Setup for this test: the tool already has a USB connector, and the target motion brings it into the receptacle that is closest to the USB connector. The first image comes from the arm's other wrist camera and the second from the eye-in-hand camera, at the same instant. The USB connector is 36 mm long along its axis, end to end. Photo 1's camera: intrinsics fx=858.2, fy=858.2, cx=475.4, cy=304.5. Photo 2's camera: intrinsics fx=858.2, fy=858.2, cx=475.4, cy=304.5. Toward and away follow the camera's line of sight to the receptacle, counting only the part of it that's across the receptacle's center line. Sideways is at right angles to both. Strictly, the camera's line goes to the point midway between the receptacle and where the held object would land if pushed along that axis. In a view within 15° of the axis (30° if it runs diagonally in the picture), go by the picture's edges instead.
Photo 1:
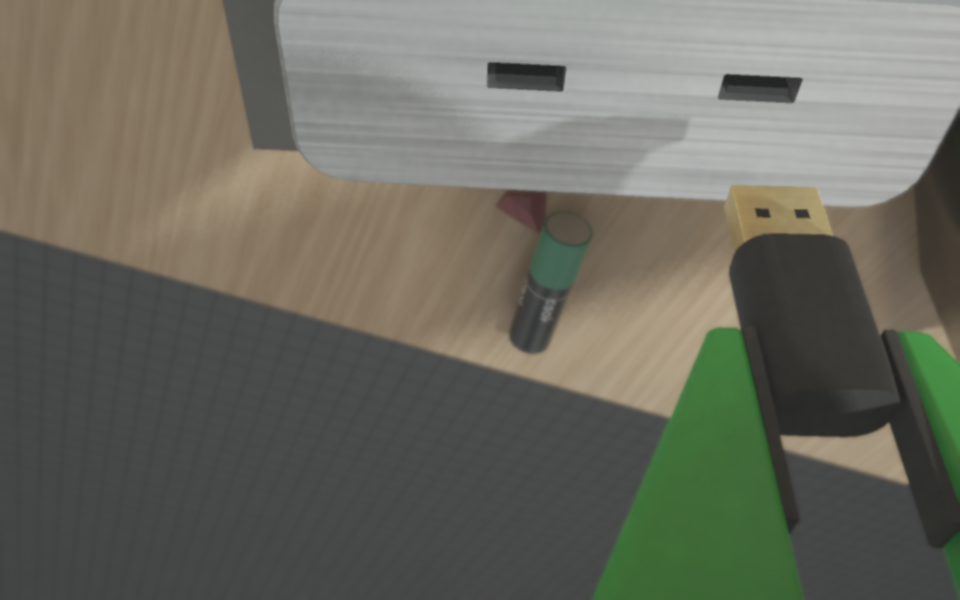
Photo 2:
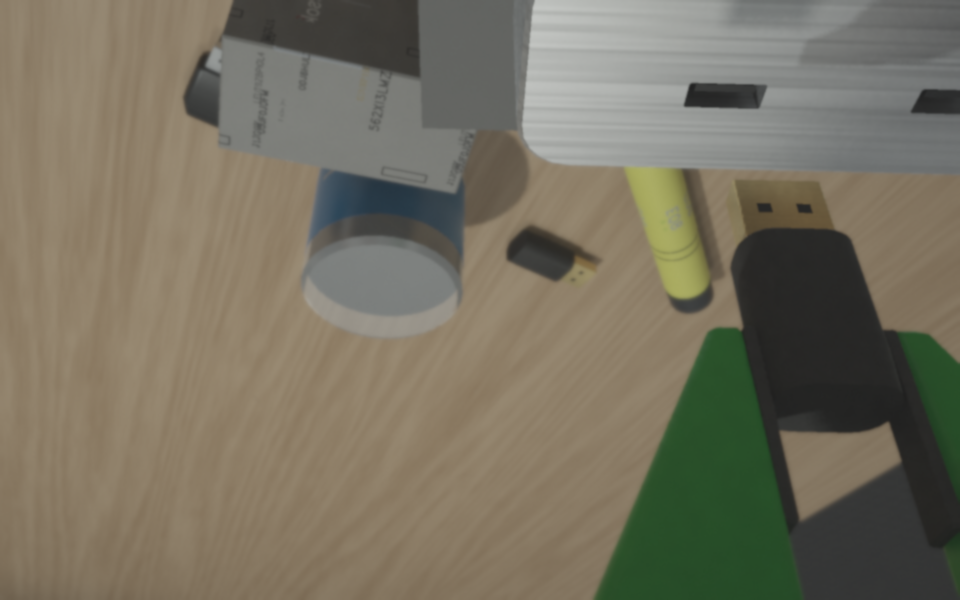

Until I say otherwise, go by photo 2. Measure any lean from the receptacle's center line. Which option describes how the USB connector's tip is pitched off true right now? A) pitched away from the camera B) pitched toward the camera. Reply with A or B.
A

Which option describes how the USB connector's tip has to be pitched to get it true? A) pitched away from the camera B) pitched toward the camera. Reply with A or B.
B

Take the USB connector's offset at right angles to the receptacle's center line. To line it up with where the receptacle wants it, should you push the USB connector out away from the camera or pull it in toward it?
Push out

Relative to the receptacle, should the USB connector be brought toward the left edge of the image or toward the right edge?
It should be brought toward the left edge.

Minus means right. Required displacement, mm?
2.7 mm

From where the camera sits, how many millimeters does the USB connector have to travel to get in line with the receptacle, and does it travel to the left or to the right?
2.7 mm, to the left
